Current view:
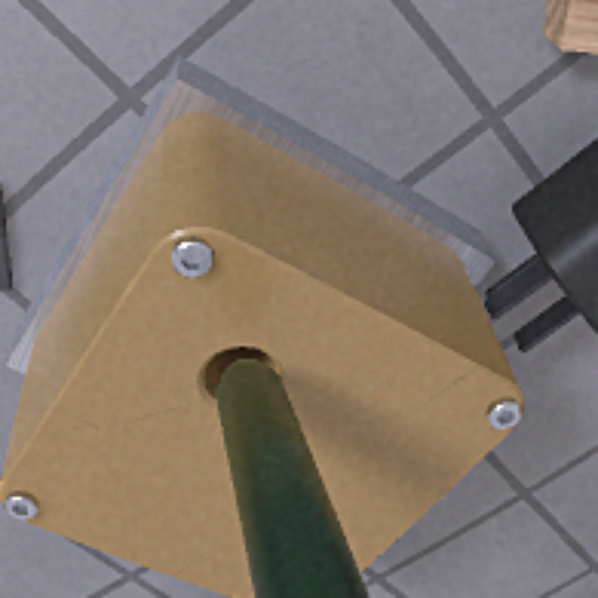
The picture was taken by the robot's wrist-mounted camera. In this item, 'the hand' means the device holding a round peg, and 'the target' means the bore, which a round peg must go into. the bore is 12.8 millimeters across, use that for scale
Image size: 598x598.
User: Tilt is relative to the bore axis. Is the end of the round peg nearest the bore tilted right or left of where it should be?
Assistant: left

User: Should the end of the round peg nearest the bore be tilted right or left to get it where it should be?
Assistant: right

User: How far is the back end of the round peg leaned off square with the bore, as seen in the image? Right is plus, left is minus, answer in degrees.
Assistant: 4°

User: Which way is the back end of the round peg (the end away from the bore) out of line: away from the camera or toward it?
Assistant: Toward it

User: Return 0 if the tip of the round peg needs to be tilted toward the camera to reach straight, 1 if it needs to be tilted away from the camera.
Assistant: 0

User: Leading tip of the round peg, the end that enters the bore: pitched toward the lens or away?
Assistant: Away

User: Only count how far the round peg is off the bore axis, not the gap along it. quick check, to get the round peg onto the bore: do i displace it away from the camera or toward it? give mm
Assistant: away from the camera, 7.3 mm
